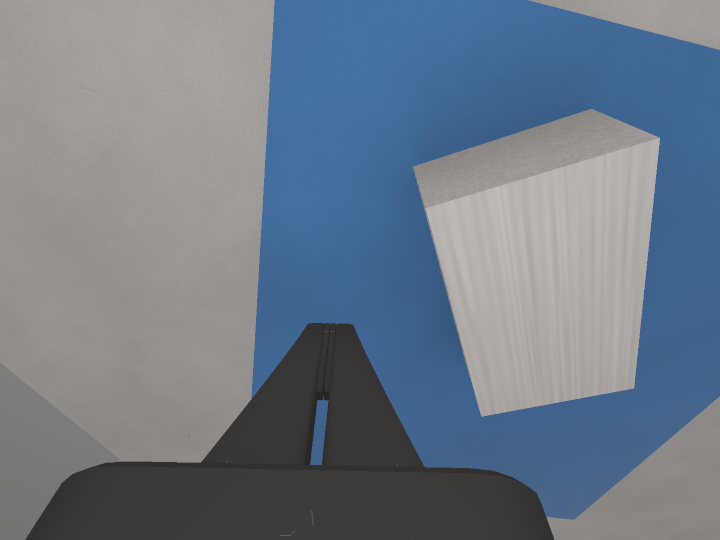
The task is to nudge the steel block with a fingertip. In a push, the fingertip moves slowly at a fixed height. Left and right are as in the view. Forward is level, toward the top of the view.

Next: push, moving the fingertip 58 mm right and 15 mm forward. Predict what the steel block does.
It slides along with almost no turn.

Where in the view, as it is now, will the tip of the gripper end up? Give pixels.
[504, 296]

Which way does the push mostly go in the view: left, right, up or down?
right

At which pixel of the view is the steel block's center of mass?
[529, 283]

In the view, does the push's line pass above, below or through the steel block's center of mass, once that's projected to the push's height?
Through it
